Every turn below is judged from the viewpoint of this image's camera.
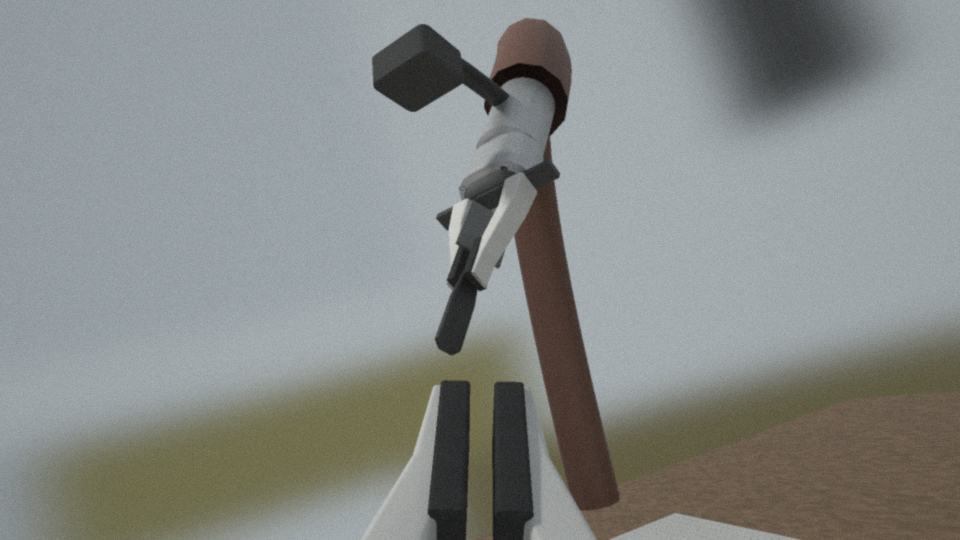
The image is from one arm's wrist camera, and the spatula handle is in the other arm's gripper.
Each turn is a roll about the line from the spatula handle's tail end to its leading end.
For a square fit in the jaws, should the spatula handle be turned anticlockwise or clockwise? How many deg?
clockwise, 22 deg
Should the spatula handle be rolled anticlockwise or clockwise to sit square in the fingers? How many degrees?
clockwise, 22 deg
